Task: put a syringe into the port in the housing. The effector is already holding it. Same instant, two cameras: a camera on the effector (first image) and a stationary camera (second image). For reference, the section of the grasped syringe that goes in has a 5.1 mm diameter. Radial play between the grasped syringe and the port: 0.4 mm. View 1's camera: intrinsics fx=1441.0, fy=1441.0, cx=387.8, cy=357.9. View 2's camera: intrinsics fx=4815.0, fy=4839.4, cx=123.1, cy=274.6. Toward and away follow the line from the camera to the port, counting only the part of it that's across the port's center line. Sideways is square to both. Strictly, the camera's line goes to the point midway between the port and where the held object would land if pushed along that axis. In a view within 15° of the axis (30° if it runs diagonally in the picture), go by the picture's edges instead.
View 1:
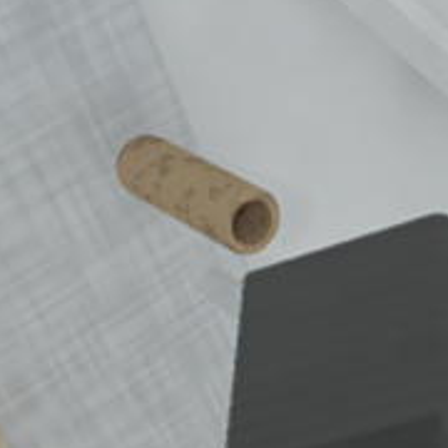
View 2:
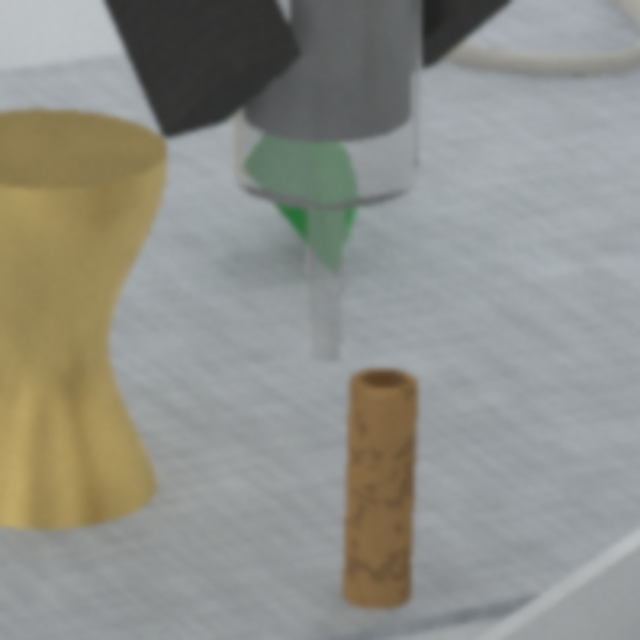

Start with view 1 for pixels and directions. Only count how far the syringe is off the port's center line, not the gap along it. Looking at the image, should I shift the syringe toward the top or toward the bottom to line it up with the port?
Shift it toward the top of the image.
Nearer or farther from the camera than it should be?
nearer
